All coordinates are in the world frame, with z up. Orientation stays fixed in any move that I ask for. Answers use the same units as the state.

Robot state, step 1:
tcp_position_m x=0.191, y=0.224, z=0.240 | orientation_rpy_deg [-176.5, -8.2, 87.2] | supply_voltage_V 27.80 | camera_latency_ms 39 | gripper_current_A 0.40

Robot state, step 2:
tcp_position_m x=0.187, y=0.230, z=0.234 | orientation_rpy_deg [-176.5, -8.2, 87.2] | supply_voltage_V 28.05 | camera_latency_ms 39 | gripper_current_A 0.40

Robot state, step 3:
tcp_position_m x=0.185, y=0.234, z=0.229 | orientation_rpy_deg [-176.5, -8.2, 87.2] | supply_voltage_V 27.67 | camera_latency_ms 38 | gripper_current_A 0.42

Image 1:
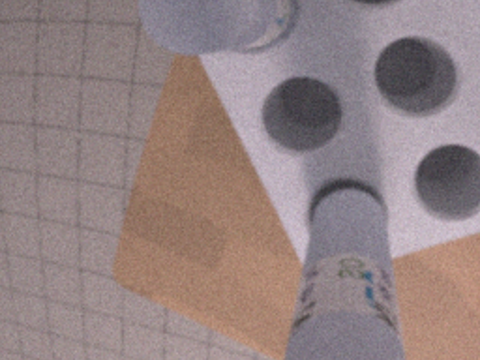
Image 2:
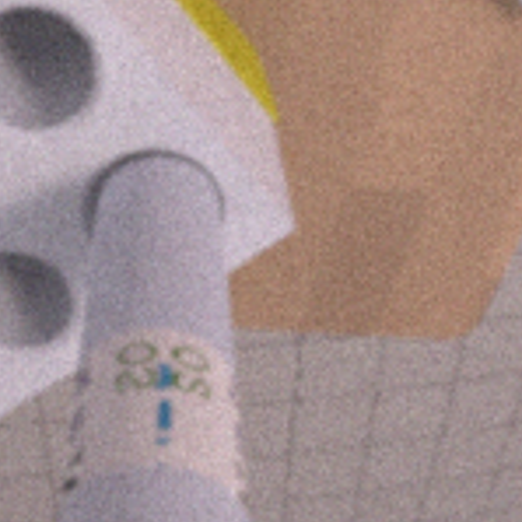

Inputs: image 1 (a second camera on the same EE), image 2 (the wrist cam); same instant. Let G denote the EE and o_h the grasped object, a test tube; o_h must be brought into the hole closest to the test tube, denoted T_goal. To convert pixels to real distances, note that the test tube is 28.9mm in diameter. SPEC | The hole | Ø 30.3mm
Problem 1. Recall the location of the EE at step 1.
x=0.191, y=0.224, z=0.240

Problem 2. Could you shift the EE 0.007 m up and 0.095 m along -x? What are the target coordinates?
x=0.090, y=0.234, z=0.236

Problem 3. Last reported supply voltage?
27.67 V
